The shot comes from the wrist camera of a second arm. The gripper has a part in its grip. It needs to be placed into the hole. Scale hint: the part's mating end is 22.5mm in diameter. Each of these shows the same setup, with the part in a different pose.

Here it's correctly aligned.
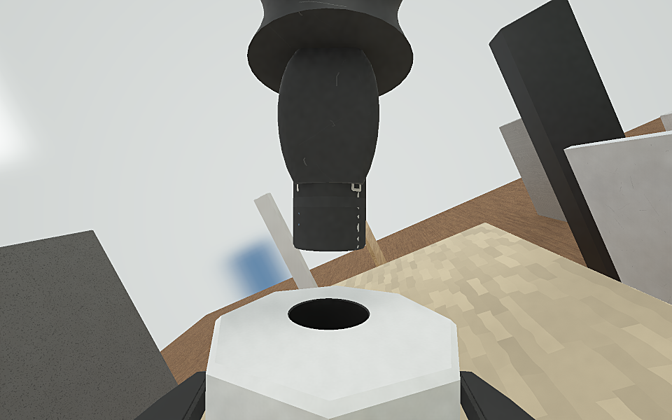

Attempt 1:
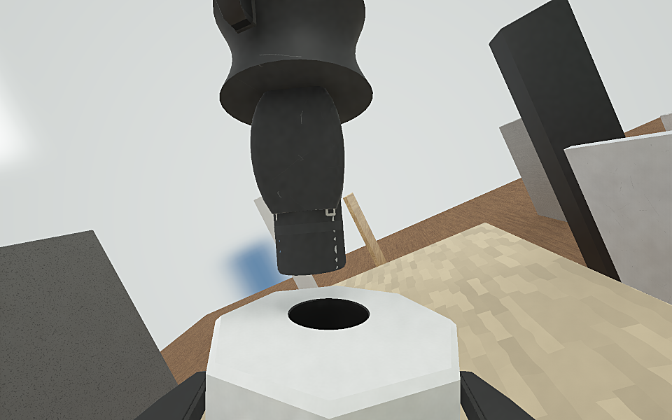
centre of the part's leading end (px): (312, 268)
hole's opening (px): (328, 311)
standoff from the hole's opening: 12.4 mm

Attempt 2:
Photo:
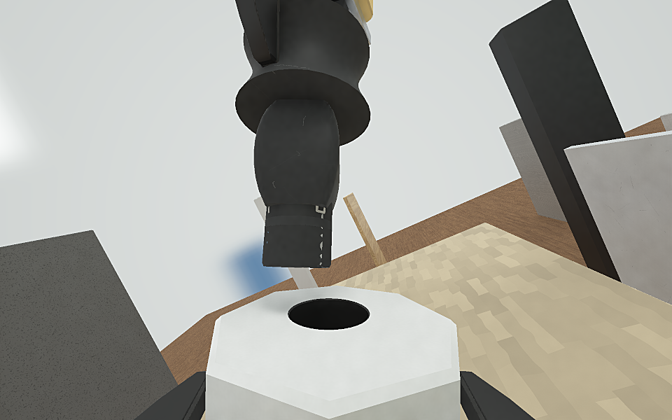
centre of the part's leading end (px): (296, 267)
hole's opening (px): (328, 311)
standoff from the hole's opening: 12.8 mm

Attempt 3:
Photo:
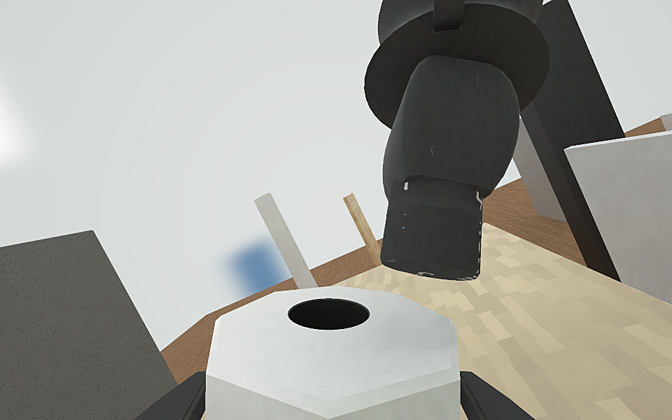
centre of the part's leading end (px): (426, 270)
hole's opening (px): (328, 311)
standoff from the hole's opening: 16.9 mm

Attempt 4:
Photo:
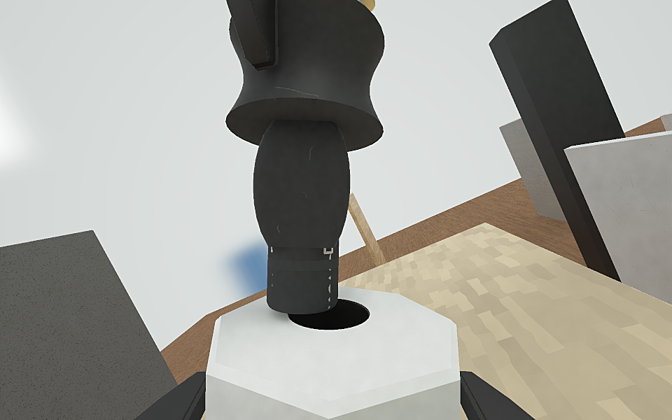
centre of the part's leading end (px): (302, 302)
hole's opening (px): (328, 311)
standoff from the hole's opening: 2.0 mm
